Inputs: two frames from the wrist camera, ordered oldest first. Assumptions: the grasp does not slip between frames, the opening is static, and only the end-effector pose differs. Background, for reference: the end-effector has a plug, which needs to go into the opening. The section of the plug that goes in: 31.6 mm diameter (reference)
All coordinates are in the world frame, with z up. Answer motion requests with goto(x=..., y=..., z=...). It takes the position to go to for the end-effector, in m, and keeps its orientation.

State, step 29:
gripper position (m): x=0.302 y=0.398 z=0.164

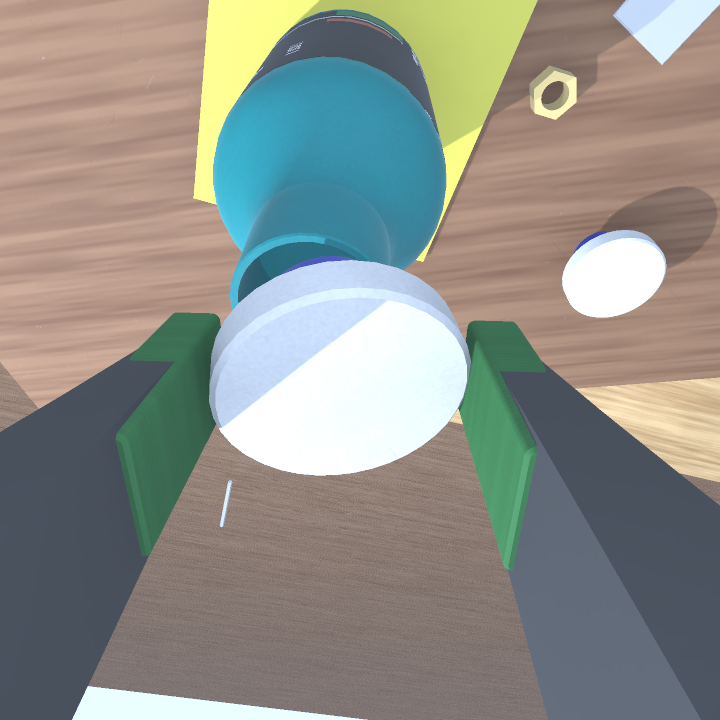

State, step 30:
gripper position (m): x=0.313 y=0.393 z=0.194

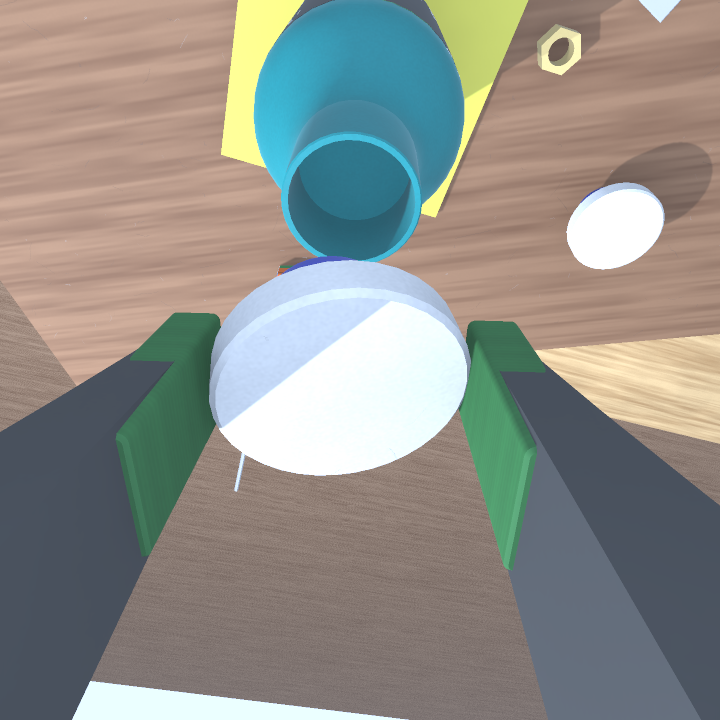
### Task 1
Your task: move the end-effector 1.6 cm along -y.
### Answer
goto(x=0.313, y=0.377, z=0.194)
